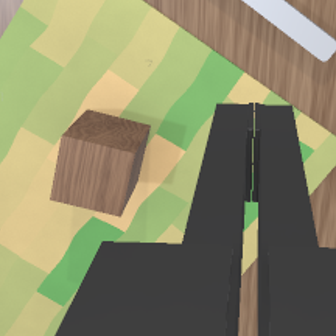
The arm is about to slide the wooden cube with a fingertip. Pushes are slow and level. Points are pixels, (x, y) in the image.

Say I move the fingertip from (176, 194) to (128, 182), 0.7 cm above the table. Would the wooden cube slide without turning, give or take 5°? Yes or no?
No
